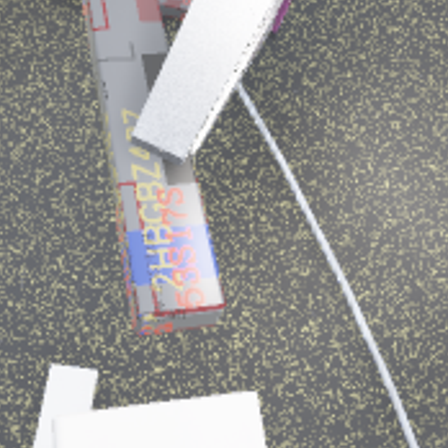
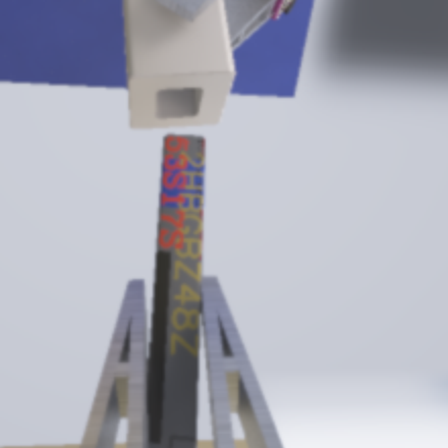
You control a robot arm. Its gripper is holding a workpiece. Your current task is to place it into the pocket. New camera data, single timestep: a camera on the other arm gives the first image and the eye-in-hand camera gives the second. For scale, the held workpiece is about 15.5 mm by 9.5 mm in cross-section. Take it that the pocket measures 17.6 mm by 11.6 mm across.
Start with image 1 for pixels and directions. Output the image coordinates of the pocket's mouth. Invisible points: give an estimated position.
(150, 409)
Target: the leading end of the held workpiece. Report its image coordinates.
(180, 323)
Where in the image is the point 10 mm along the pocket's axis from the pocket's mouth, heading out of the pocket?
(143, 348)
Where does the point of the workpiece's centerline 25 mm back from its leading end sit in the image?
(156, 199)
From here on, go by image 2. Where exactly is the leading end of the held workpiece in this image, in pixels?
(184, 144)
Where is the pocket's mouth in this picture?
(178, 103)
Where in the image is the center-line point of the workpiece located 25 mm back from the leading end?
(178, 257)
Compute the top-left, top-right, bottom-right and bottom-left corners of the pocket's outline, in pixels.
(156, 89), (204, 86), (197, 116), (154, 119)
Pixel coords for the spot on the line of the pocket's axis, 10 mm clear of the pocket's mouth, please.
(182, 140)
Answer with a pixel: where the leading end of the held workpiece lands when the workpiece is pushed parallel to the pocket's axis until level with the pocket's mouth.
(178, 92)
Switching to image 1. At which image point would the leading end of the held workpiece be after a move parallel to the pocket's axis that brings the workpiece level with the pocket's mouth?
(190, 404)
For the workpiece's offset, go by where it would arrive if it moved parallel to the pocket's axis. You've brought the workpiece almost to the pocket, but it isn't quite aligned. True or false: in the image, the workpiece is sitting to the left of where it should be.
False
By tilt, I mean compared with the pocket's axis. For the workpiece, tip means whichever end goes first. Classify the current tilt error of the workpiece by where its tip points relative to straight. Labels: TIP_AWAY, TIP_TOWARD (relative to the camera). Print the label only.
TIP_TOWARD
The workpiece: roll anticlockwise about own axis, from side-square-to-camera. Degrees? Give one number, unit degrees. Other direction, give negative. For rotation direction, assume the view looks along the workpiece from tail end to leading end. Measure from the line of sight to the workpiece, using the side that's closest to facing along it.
12
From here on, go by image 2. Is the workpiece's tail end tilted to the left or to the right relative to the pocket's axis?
Left
